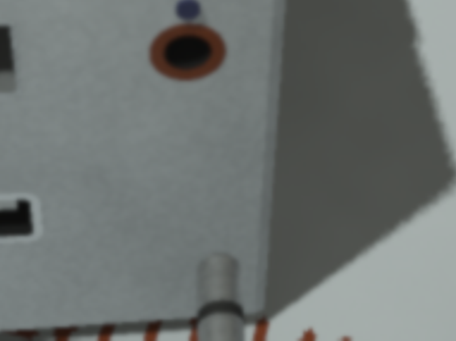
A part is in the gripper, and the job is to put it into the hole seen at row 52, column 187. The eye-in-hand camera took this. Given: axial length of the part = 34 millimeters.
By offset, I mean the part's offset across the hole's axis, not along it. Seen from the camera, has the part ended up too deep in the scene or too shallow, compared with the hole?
Too deep

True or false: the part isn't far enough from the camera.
False

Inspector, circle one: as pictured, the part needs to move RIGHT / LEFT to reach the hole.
Left
